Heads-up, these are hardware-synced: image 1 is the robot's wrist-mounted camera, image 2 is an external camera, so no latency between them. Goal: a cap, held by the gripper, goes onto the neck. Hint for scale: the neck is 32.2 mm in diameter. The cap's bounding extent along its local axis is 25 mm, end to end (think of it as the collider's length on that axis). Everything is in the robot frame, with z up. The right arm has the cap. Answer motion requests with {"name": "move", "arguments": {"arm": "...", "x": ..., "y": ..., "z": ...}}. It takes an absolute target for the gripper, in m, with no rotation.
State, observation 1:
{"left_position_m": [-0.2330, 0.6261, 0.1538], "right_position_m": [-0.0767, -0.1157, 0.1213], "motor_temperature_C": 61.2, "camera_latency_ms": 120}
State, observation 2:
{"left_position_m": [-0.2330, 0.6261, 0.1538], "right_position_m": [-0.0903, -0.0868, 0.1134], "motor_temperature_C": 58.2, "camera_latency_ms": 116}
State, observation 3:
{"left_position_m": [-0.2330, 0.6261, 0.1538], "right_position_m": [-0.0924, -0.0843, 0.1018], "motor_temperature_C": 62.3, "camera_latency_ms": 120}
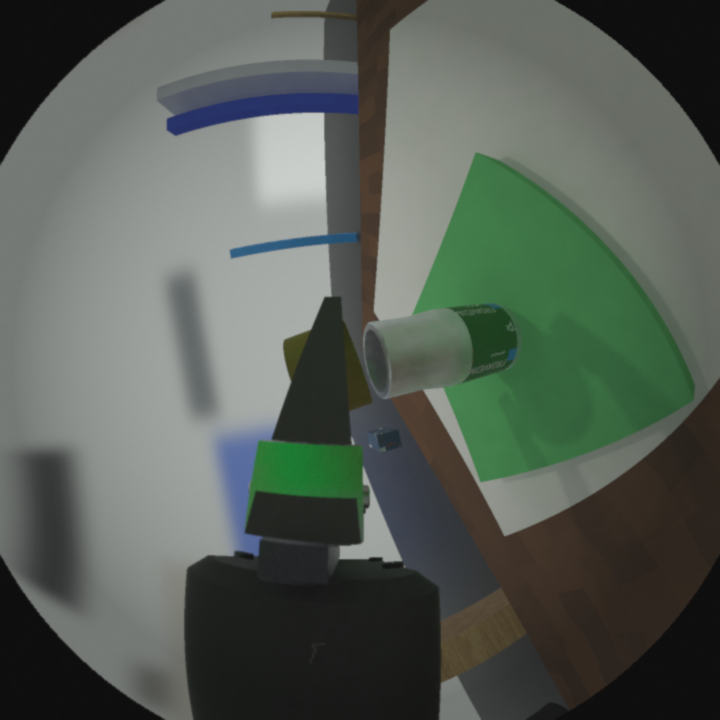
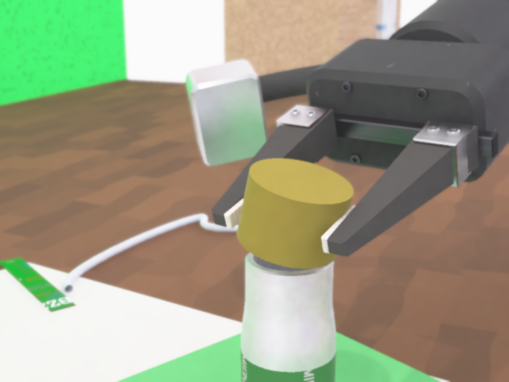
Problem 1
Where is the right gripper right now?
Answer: [-0.0924, -0.0843, 0.1018]
